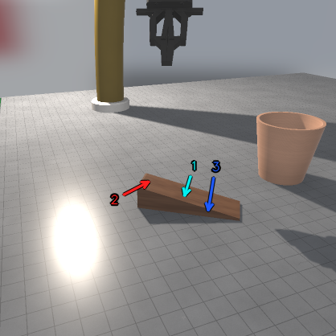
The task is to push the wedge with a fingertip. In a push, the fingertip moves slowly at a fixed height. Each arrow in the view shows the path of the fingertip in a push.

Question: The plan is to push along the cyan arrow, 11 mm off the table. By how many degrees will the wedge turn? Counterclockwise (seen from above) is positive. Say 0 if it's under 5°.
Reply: -11
